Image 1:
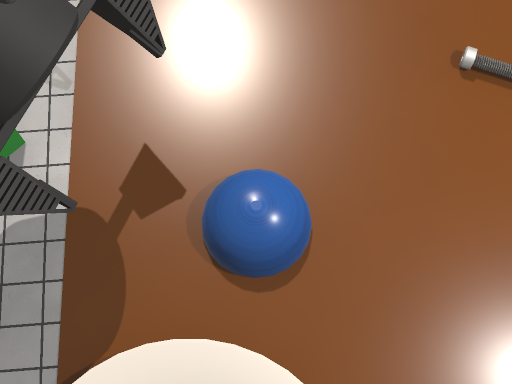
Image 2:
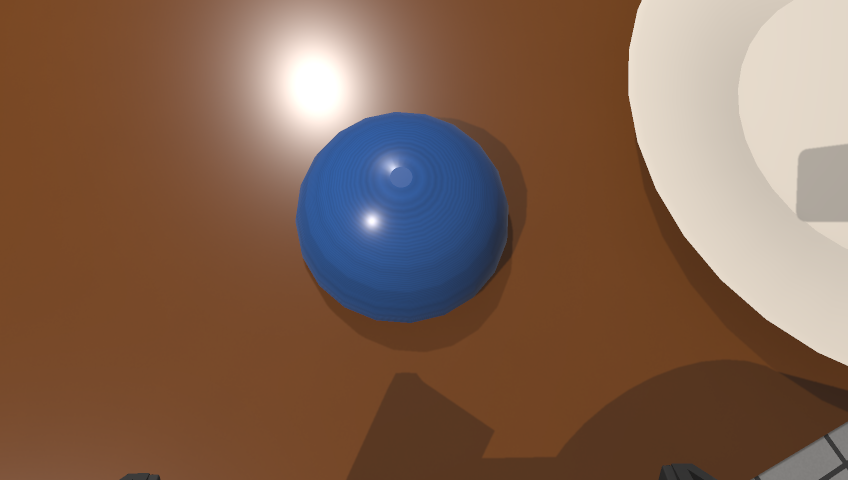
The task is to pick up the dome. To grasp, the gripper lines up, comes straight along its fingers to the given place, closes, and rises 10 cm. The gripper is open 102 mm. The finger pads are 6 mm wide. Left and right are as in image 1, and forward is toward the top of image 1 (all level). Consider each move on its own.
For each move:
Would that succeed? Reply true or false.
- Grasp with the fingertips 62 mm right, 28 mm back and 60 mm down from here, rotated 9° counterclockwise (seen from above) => false
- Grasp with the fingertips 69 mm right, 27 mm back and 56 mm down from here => false
